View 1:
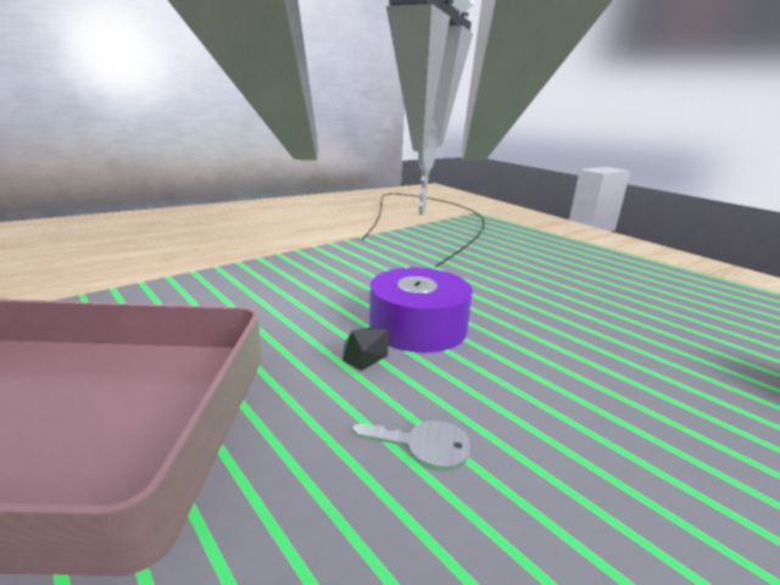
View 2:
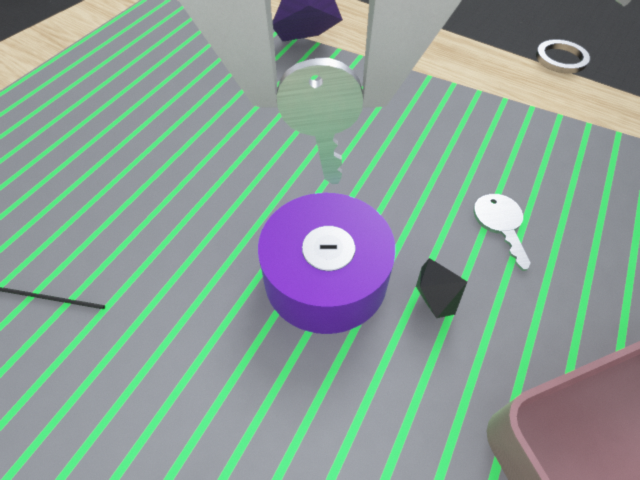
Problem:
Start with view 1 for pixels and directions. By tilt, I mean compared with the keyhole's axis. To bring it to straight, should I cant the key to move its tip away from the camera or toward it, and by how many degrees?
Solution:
Tip away from the camera, 9°

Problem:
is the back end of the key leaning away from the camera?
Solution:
yes

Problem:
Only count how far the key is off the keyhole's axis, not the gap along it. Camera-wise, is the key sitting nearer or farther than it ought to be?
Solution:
nearer
